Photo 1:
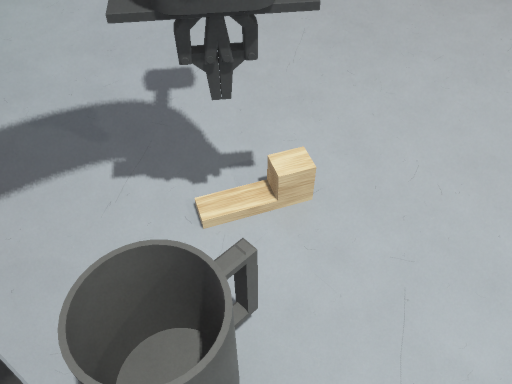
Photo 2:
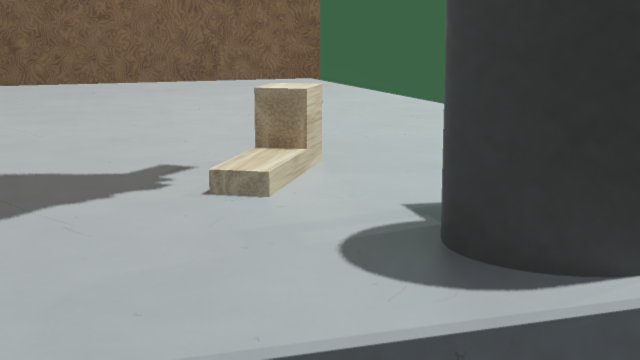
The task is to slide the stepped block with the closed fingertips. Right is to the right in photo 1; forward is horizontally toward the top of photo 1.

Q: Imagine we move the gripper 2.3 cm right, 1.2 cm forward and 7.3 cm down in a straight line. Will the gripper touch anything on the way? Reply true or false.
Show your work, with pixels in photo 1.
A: Path of the gripper's tip: (221, 95) to (256, 160)
Height above the table: 11.8 cm to 4.5 cm
Nothing is in the way.
Answer: false
